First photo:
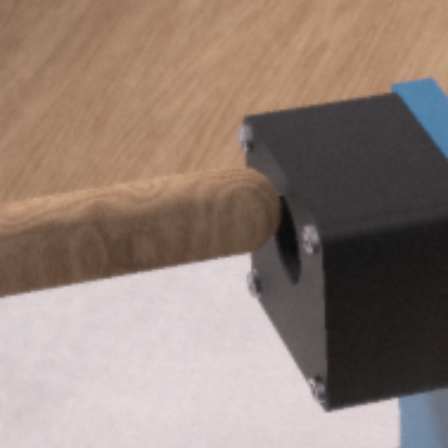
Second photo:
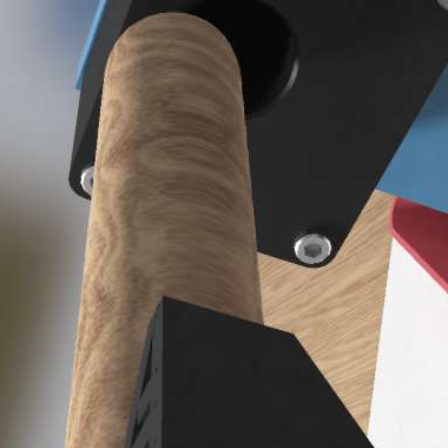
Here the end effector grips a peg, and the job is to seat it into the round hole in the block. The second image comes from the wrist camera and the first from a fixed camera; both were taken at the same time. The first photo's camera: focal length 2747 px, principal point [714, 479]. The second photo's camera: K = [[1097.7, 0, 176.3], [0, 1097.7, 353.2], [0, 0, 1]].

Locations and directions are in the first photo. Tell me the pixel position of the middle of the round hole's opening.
[286, 239]
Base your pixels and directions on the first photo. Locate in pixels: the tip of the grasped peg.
[278, 203]
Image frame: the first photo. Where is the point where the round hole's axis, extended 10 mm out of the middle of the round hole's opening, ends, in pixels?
[247, 246]
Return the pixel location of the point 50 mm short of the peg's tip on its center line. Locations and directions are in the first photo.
[77, 237]
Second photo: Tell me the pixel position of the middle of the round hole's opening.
[229, 61]
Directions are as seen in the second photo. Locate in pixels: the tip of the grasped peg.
[172, 52]
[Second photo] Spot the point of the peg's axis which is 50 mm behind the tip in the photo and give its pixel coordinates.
[171, 224]
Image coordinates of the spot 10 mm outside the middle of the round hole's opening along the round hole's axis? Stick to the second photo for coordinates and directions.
[231, 90]
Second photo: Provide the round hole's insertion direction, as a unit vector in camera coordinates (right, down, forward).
[0.00, -0.66, 0.75]
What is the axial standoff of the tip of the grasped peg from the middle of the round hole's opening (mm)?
1 mm
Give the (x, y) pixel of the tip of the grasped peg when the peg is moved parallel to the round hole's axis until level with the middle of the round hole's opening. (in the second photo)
[172, 49]
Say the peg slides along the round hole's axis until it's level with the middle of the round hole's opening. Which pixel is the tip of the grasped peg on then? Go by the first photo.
[282, 202]
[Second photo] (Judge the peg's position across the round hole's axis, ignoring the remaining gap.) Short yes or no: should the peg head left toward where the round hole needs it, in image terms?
No
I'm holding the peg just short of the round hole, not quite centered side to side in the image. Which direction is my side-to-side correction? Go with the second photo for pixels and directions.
Rightward.
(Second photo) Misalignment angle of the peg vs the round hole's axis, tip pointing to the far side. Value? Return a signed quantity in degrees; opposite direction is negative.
0
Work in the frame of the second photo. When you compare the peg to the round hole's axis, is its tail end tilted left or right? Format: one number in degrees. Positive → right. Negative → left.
0
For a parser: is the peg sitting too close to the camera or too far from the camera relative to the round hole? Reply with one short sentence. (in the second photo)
It is too close to the camera.
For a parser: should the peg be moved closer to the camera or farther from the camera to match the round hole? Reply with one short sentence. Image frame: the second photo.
It should be moved farther from the camera.
